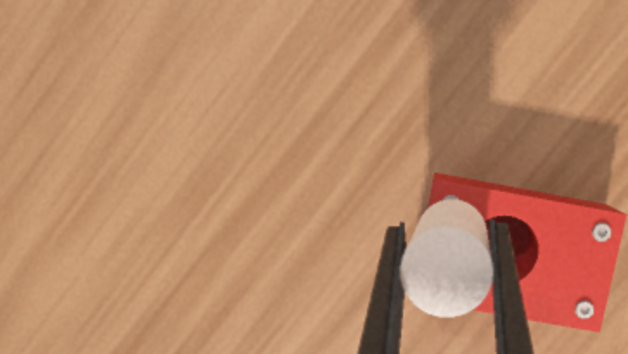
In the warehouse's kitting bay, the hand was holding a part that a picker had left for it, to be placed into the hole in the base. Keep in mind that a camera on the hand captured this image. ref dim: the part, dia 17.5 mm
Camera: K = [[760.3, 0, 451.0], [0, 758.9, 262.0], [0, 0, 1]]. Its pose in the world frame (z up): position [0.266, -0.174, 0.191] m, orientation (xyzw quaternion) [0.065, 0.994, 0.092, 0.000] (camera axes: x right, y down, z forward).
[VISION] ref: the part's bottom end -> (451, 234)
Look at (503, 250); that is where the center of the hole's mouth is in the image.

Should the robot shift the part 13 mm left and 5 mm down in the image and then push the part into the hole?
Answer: Not yet. That move goes the wrong way. Shift the part 13 mm right and 5 mm down in the image. Then slide it straight in.

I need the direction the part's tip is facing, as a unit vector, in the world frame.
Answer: [-0.03, 0.00, -1.00]

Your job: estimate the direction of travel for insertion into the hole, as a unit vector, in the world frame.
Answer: [0.00, 0.00, -1.00]

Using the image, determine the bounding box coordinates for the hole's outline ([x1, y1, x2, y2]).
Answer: [468, 215, 538, 284]

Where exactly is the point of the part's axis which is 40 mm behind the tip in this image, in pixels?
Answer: (447, 264)

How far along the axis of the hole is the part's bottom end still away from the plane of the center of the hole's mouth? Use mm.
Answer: Hard to tell when looking along the axis: probably 0 to 11 mm. A side view would settle it.

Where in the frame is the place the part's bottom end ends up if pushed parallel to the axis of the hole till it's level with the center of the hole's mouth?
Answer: (451, 232)
